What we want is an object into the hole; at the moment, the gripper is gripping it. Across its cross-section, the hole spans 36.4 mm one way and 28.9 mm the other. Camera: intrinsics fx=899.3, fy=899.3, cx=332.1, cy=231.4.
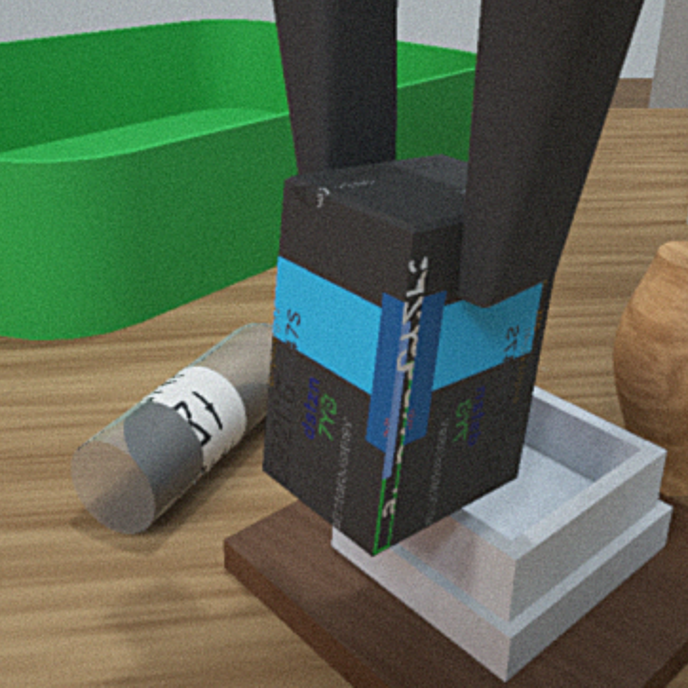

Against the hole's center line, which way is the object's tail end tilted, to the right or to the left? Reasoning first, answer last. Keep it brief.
Lower end at (391,478)
30 mm back along its center line: (415,293)
If it were straight, that would be at (402,295)
The difference has a component of 12.6 px to the right
At about 7.27 px/mm, that's 12.6 / 7.27 = 1.7 mm
Its tail end leans asin(1.7 / 30) = 3° that way, so its lower end points to the left
=> right

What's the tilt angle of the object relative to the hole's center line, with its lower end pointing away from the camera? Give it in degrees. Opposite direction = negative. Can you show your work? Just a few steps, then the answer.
If it were straight, the object would be seen about 54° from end-on
It's seen about 56° from end-on
Its tail end leans 56 - 54 = 2° further from the camera, so its lower end points nearer to the camera
=> -2

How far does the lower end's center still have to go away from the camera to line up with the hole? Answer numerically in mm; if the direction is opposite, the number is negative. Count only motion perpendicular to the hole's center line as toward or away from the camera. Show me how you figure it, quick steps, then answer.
Lower end at (391,478), hole at (510,451)
Gap along the axis ≈ 7.8 mm
Pushed straight in, it lands at (388,521)
Its miss has a component of 85.1 px nearer to the camera
Scale that way ≈ 3.74 px/mm
Offset = 85.1 / 3.74 = 22.8 mm
=> 22.8
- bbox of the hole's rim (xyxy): [376, 383, 642, 540]
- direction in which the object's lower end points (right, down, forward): [-0.09, 0.94, 0.32]
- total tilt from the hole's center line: 4°
